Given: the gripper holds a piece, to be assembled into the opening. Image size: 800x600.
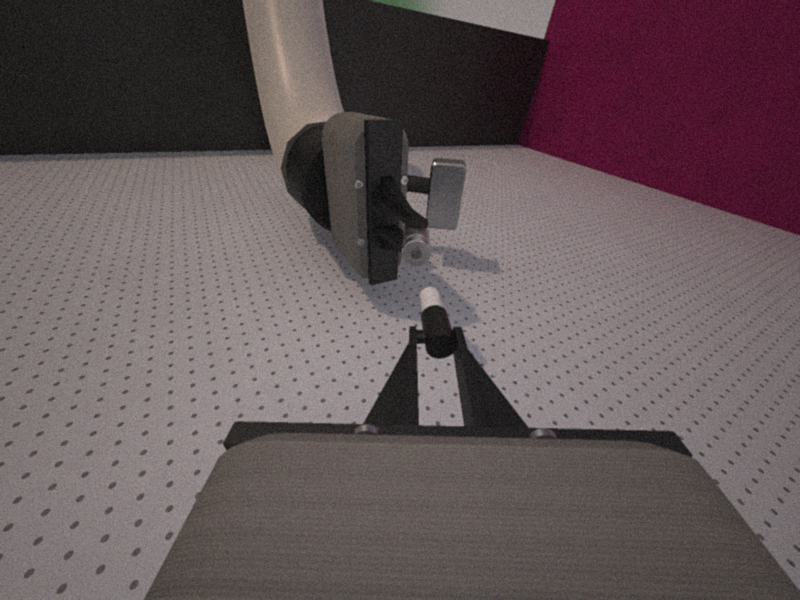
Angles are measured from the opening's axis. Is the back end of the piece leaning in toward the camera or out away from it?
toward

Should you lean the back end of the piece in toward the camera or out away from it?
away

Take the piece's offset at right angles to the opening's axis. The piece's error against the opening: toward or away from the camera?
Away

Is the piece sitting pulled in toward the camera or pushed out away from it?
Pushed out away from the camera, 10.9 mm.
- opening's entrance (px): (416, 254)
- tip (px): (428, 289)
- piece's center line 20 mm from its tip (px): (434, 316)
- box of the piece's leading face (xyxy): [422, 284, 433, 294]
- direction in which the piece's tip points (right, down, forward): [-0.03, -0.53, 0.85]
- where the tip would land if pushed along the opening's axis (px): (427, 274)
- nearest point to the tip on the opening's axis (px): (416, 267)
